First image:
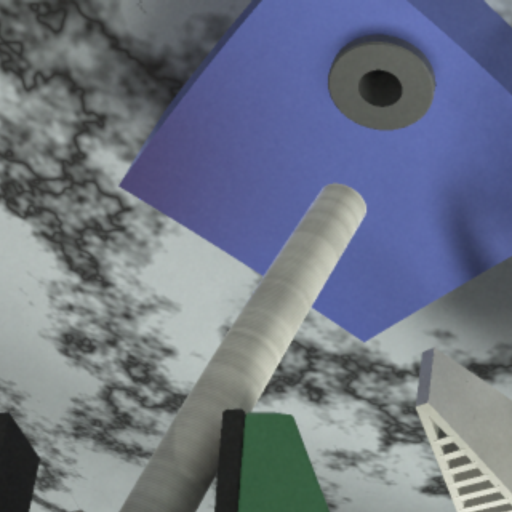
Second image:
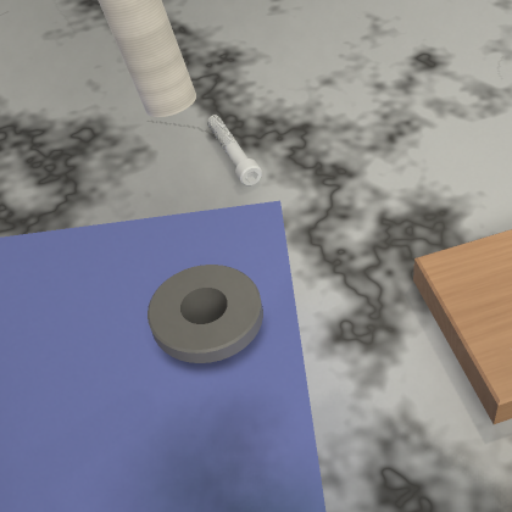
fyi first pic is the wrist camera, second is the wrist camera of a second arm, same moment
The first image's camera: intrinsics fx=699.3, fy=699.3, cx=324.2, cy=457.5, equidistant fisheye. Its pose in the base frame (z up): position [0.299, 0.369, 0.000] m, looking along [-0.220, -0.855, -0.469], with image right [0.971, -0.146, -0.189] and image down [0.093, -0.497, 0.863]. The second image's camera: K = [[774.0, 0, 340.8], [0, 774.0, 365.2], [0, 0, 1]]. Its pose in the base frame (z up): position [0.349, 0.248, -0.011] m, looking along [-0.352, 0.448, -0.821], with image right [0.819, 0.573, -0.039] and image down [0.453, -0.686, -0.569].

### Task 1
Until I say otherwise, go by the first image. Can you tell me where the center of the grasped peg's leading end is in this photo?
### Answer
(342, 203)

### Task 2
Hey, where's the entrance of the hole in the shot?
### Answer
(380, 88)

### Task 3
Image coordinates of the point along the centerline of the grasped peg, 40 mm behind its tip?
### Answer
(205, 428)

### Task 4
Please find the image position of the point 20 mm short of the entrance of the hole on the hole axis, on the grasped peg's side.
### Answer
(364, 148)

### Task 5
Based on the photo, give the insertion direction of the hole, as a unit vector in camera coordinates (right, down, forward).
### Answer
[0.19, -0.86, 0.47]

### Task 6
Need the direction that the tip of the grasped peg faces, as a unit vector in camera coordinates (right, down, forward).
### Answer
[0.40, -0.81, 0.43]

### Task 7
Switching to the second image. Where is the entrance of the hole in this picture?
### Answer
(203, 305)

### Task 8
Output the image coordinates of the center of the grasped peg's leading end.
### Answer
(170, 102)

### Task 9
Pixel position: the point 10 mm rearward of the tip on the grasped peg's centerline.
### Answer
(142, 30)

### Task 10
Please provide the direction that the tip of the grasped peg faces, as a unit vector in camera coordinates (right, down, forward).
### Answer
[0.20, 0.66, 0.72]

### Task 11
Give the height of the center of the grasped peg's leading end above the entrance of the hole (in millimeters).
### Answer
39.3 mm

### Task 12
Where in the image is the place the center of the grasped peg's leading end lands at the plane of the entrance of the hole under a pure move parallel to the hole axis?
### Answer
(219, 291)

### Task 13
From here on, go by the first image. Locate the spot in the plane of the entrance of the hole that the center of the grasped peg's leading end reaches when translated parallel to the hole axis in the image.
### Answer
(380, 70)

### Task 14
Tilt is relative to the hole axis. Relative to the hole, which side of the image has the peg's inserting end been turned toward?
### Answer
Right

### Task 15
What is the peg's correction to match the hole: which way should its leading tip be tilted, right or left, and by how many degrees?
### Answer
Left, 12 degrees

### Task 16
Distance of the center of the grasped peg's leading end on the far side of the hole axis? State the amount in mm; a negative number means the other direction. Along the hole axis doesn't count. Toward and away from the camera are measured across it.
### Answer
-3.8

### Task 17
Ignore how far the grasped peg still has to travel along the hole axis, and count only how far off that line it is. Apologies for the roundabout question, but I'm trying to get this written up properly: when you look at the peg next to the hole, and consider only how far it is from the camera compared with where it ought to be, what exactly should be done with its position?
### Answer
Move it farther from the camera

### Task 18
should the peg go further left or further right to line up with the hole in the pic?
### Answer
further right

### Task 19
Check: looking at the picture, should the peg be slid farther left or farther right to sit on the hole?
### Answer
Farther right

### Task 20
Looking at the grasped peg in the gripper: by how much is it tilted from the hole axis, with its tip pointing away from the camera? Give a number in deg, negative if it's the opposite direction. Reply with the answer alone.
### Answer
-3

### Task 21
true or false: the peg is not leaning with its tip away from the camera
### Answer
true

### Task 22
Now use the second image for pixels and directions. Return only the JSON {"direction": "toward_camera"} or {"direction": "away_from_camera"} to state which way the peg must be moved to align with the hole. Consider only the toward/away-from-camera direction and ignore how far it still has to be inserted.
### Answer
{"direction": "toward_camera"}
